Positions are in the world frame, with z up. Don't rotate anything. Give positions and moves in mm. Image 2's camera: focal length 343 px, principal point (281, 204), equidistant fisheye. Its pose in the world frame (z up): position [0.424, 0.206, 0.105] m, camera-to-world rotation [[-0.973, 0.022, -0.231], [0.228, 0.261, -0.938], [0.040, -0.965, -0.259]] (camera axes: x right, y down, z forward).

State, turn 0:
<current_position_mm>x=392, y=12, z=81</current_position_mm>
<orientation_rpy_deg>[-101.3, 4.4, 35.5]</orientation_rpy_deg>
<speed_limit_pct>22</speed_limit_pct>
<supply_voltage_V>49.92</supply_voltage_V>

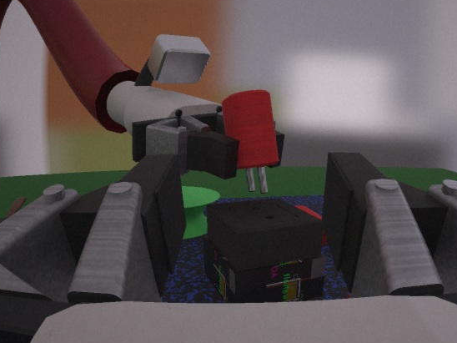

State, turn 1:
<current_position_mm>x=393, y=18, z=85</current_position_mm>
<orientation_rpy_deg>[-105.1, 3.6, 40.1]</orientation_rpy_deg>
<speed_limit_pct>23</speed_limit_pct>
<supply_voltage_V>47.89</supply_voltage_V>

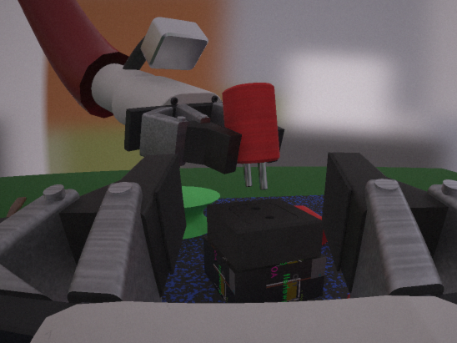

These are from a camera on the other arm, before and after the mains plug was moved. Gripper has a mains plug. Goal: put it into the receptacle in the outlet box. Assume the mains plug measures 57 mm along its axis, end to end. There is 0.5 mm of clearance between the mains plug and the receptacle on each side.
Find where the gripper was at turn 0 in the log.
x=392, y=12, z=81

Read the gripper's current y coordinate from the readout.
18
